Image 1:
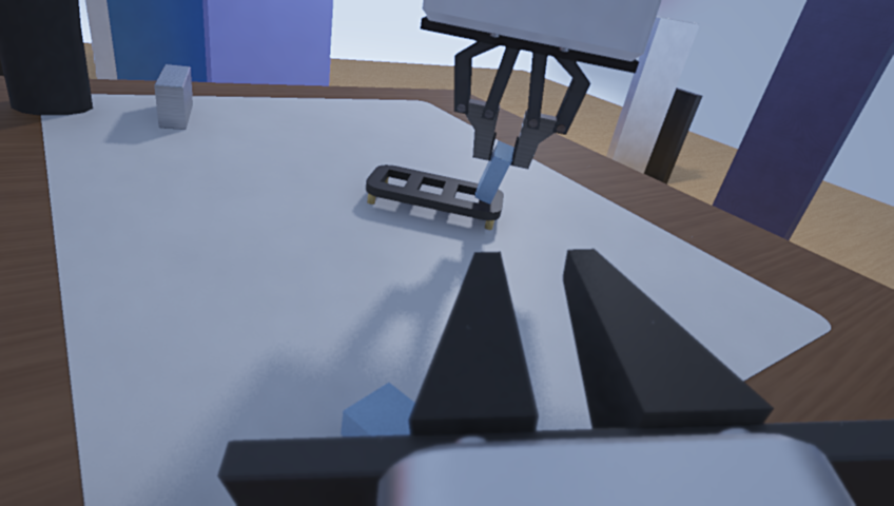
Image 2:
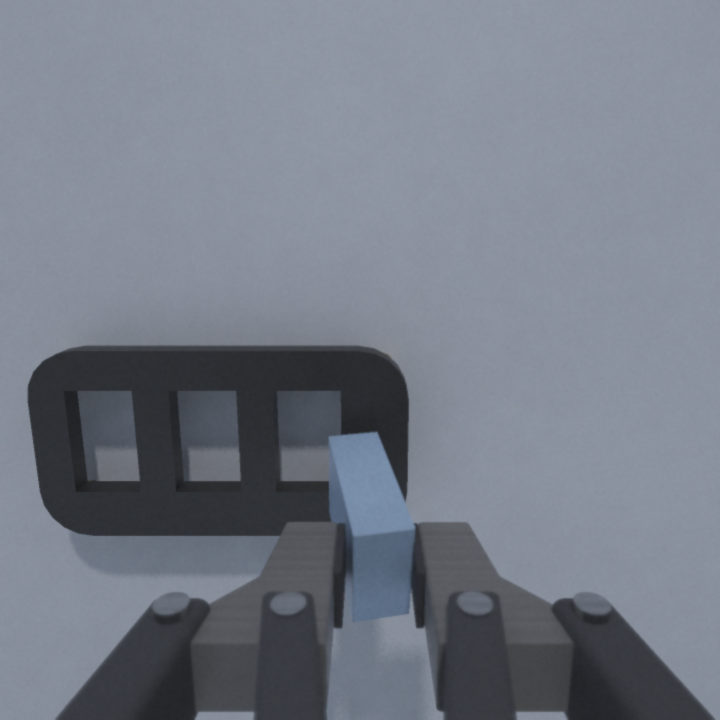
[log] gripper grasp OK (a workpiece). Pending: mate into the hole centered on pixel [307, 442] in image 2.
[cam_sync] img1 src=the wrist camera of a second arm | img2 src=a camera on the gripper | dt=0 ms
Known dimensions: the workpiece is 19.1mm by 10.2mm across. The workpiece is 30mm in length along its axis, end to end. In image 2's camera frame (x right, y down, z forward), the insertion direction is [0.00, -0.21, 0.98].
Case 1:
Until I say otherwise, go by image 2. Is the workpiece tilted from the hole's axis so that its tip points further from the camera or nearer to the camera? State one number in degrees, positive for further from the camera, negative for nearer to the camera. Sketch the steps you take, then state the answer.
Tip at [352, 472]
20 mm back along its center line: [371, 536]
If it were straight, that would be at [349, 519]
The difference has a component of 16.0 px further from the camera
At about 5.03 px/mm, that's 16.0 / 5.03 = 3.2 mm
Its rear end leans asin(3.2 / 20) = 9° that way, so its tip points nearer to the camera
Answer: -9

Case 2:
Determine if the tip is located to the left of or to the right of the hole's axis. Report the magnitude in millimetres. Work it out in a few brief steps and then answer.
Tip at [352, 472], hole at [307, 442]
Gap along the axis ≈ 4.4 mm
Pushed straight in, it lands at [353, 463]
Its miss has a component of 47.9 px to the right
Scale that way ≈ 4.53 px/mm
Offset = 47.9 / 4.53 = 10.6 mm
Answer: 10.6 mm right

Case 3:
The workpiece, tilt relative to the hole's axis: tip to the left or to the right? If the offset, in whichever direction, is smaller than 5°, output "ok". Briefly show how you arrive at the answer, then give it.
Tip at [352, 472]
20 mm back along its center line: [371, 536]
If it were straight, that would be at [349, 519]
The difference has a component of 24.7 px to the right
At about 5.52 px/mm, that's 24.7 / 5.52 = 4.5 mm
Its rear end leans asin(4.5 / 20) = 13° that way, so its tip points to the left
Answer: Left
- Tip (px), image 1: [484, 192]
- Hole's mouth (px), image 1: [467, 193]
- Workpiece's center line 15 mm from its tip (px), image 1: [494, 172]
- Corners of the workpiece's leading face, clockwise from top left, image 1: [479, 181], [494, 187], [490, 204], [474, 197]
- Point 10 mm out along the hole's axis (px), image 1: [471, 177]
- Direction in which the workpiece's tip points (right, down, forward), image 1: [-0.33, 0.69, 0.65]
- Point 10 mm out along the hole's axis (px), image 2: [302, 461]
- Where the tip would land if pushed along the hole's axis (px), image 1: [483, 199]

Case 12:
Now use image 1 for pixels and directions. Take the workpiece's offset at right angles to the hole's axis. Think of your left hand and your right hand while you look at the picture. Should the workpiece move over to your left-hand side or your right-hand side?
It should move over to the left-hand side.

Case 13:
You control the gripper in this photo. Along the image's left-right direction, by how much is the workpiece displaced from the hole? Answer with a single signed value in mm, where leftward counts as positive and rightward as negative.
-9.8 mm
